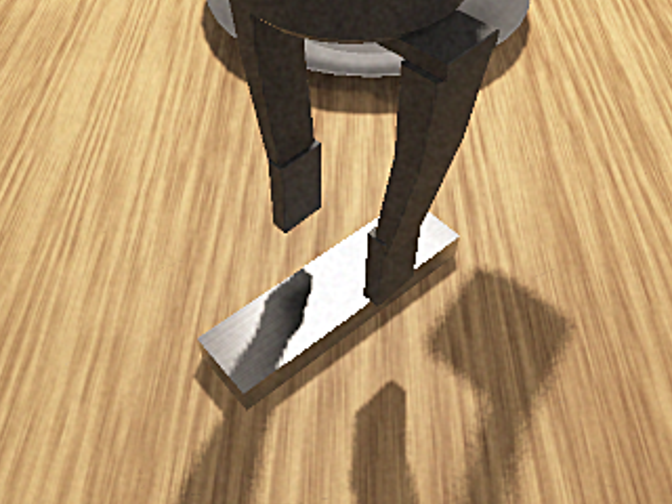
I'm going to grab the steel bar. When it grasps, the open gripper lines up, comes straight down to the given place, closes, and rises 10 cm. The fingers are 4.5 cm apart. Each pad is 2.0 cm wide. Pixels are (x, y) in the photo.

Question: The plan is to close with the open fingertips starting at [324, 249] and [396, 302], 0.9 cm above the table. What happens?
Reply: It's held firmly, and lifts cleanly.
